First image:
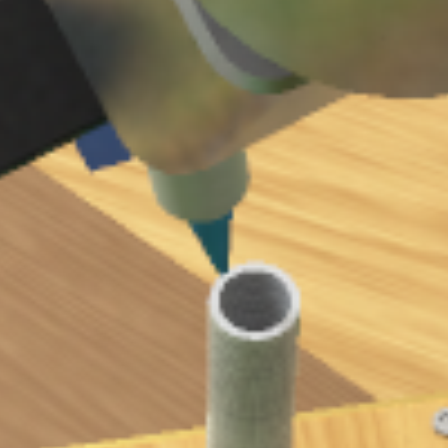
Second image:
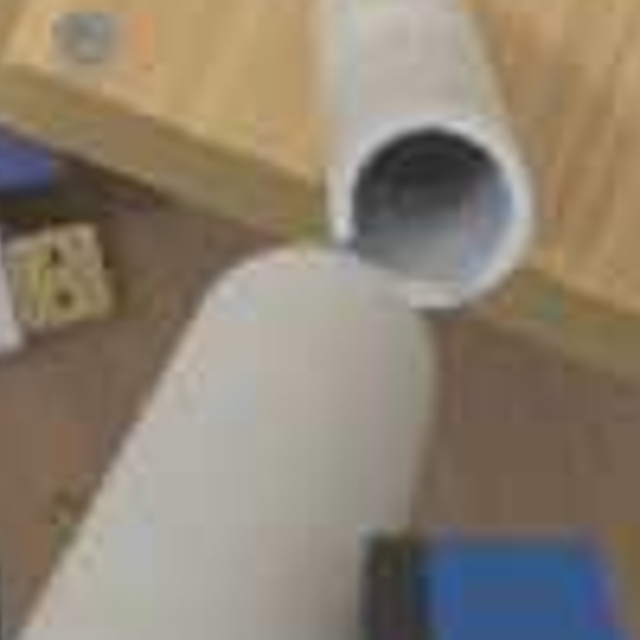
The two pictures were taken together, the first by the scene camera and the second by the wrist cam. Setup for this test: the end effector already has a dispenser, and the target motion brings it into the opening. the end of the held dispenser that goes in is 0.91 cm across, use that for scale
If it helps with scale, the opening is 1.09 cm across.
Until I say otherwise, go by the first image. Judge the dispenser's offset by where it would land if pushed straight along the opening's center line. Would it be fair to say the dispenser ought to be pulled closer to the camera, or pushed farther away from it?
pushed

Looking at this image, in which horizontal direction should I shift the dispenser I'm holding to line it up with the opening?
To the right.

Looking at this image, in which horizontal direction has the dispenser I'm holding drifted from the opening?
To the left.

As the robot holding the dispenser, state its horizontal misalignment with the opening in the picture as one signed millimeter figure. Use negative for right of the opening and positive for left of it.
+4.9 mm

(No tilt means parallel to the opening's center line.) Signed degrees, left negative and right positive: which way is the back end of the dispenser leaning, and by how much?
-8°

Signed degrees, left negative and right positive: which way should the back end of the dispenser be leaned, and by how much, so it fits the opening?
+8°

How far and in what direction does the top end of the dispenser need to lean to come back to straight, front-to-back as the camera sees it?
3° away from the camera

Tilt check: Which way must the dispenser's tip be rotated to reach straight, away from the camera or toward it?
The tip must be rotated 3° toward the camera.
